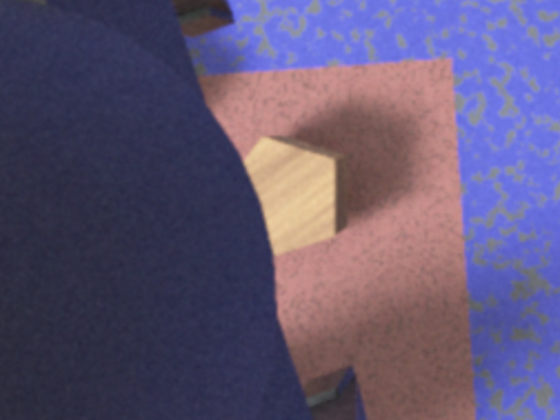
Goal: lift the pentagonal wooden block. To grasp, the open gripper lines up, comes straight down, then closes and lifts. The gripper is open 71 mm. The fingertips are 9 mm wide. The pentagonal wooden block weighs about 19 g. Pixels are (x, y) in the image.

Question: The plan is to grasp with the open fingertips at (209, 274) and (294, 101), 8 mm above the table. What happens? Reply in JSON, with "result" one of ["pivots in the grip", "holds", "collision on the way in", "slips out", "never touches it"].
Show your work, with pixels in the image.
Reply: Way in: clear.
The fingers overlap it by 17 mm from their tips.
Width at the pads: 31 mm
Once gripped, the pads press on it about 20° from head-on.
Weight: about 19 g
Center of mass: (291, 195), 16 mm horizontally from the middle of where it's gripped
The pads can hold that.
Answer: {"result": "holds"}
